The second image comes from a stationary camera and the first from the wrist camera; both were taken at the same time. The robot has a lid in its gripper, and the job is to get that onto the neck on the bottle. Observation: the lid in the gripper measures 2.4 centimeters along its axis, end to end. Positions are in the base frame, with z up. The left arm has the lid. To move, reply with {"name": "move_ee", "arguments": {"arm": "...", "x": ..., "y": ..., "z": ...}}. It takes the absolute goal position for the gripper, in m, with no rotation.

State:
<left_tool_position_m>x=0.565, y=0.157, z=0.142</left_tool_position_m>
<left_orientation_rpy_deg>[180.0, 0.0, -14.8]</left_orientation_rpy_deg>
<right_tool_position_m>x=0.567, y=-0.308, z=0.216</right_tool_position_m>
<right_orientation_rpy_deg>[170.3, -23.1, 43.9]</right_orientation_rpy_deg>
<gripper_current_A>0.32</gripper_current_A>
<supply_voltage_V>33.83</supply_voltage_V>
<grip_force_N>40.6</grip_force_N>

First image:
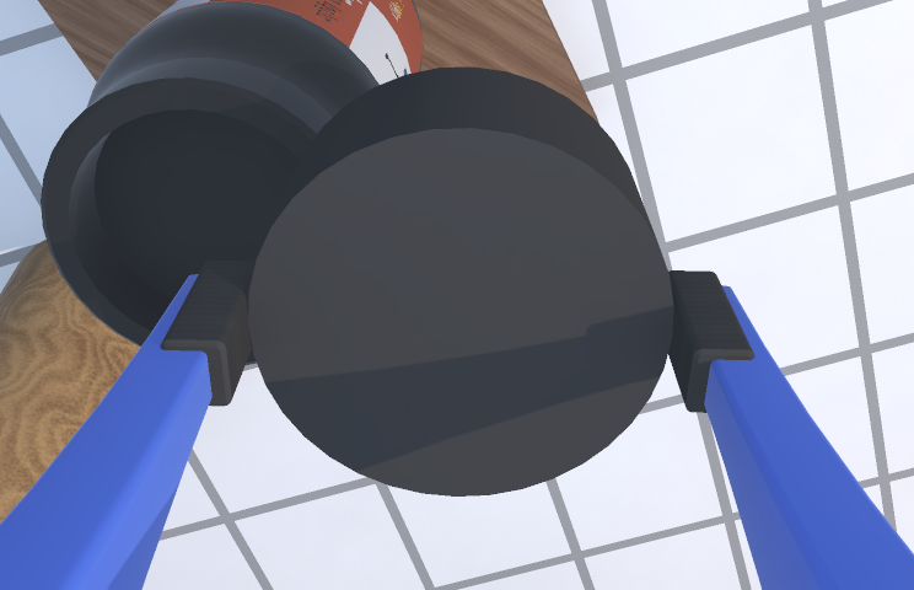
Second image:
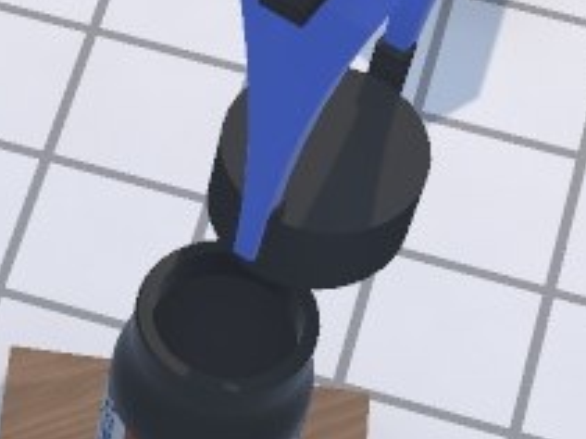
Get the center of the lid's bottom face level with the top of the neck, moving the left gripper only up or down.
{"name": "move_ee", "arguments": {"arm": "left", "x": 0.565, "y": 0.157, "z": 0.139}}
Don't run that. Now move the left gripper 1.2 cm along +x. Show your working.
Now at x=0.565, y=0.157, z=0.142
Move by x=0.012, y=0.000, z=0.000
x: 0.565 + 0.012 = 0.577
y: 0.157 + 0.000 = 0.157
z: 0.142 + 0.000 = 0.142
So: {"name": "move_ee", "arguments": {"arm": "left", "x": 0.577, "y": 0.157, "z": 0.142}}
